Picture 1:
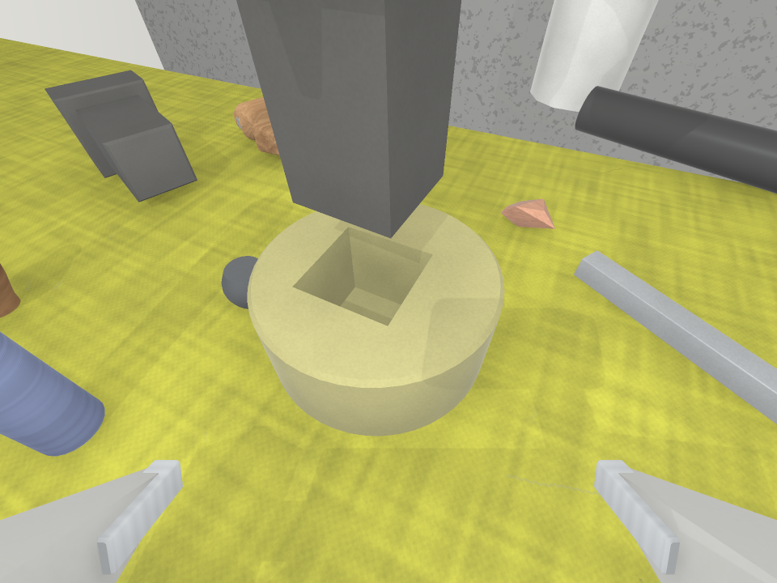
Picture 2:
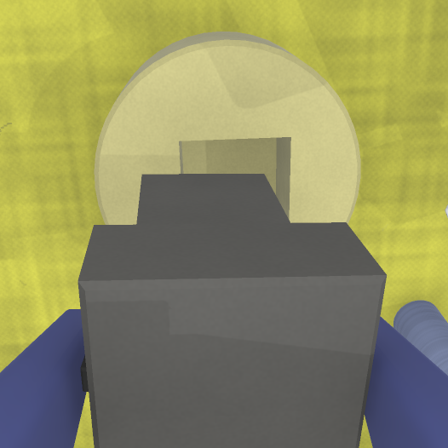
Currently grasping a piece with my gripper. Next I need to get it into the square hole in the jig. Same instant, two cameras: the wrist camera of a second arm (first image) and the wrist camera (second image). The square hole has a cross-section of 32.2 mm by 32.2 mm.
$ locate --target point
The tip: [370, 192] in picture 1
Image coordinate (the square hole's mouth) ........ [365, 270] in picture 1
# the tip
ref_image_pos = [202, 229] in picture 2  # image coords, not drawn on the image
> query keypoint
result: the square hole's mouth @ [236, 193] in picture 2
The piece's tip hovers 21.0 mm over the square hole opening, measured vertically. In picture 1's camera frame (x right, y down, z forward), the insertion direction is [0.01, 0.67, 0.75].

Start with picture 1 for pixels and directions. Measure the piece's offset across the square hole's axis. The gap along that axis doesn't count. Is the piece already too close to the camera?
No
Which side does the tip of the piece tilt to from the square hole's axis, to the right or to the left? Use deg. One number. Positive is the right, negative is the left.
1
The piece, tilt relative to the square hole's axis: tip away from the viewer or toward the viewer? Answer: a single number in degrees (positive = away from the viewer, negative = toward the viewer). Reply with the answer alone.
2
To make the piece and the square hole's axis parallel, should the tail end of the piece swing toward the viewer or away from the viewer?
away
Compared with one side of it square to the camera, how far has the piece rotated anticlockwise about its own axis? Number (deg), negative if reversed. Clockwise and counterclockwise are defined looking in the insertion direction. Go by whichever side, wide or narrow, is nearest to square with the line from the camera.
-34
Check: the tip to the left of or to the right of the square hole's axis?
right
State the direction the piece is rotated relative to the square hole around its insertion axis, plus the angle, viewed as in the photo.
clockwise, 3°
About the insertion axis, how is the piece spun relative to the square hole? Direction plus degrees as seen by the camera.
CW 3°
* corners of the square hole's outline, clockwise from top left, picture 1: [348, 226], [432, 254], [387, 326], [292, 286]
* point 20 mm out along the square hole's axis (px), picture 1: [361, 217]
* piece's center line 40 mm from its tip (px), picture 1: [358, 22]
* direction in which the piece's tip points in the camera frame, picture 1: [0.03, 0.64, 0.77]
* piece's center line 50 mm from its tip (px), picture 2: [218, 323]
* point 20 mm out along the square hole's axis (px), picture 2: [241, 216]
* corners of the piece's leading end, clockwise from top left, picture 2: [146, 177], [258, 176], [253, 276], [150, 278]
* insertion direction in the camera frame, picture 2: [-0.06, -0.45, 0.89]
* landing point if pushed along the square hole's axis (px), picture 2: [201, 204]
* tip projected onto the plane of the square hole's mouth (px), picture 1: [373, 247]
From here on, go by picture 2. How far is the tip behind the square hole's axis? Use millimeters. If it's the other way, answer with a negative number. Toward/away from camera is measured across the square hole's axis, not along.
2
